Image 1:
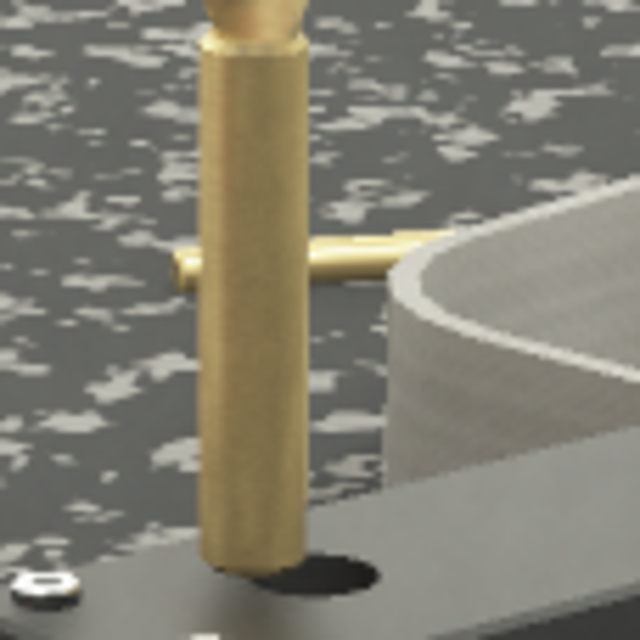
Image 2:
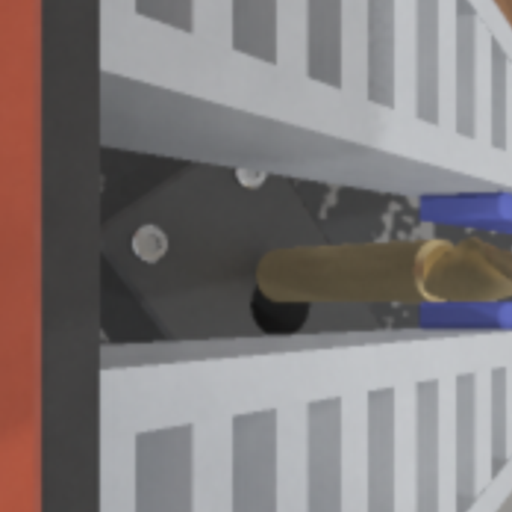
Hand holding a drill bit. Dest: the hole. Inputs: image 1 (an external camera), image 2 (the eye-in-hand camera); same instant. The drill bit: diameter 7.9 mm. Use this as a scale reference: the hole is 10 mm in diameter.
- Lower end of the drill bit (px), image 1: (253, 564)
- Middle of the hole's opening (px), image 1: (313, 575)
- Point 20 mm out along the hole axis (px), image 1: (317, 317)
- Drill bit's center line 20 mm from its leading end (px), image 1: (253, 304)
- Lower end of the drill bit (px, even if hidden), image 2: (278, 275)
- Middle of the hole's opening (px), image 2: (280, 305)
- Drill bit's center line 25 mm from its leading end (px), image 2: (372, 272)
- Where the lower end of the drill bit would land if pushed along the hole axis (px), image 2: (273, 275)
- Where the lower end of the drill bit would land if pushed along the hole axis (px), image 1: (253, 580)
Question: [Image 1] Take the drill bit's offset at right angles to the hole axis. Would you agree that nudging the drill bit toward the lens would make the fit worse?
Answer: Yes
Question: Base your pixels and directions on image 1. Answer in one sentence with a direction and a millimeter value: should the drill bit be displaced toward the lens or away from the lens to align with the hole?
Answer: It should be displaced 1 mm away from the lens.
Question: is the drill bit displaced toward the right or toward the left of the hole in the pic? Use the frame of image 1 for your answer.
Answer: toward the left
